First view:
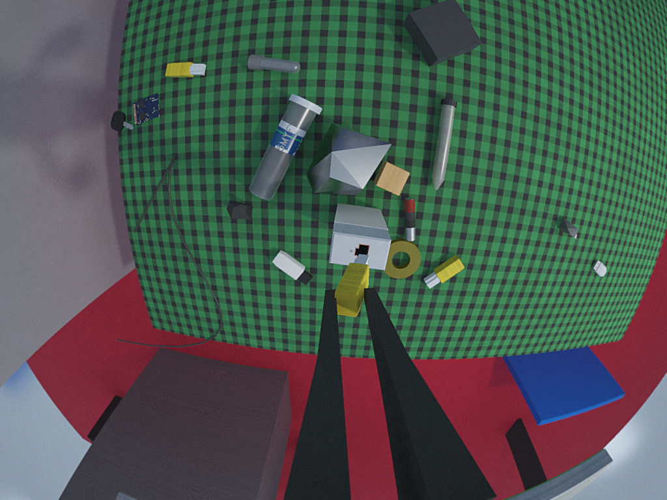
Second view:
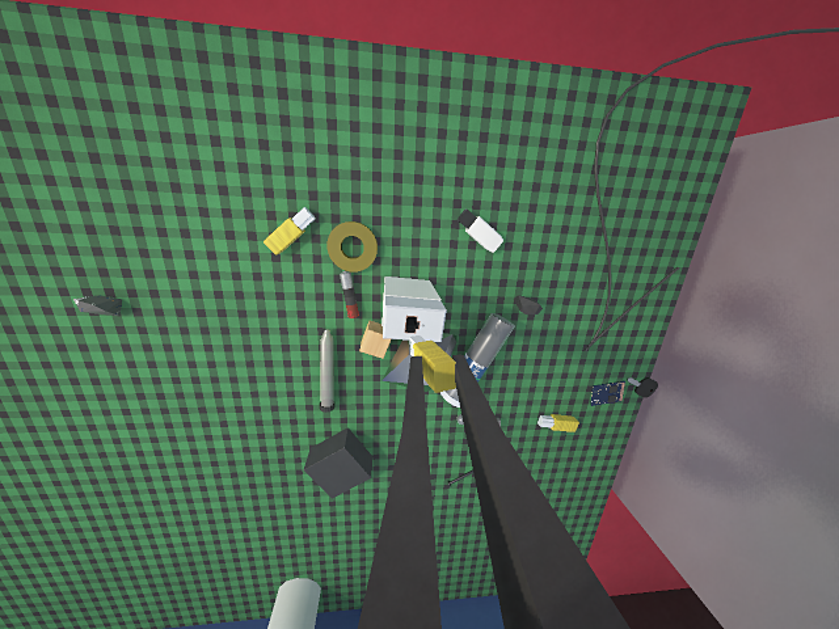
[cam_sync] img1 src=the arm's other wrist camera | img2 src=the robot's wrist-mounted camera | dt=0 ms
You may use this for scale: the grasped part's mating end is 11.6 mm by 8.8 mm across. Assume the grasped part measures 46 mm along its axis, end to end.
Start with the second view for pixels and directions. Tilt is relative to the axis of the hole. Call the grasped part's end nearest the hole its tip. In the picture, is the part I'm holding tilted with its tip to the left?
Yes
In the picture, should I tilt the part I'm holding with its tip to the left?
No
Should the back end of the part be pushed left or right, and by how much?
Left, 14°
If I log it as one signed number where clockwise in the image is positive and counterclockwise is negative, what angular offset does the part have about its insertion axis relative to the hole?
-8°
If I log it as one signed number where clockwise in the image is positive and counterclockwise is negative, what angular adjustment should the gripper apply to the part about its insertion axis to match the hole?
8°
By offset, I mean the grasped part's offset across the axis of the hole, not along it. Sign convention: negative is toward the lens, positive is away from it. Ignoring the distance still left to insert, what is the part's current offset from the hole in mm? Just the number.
3.6
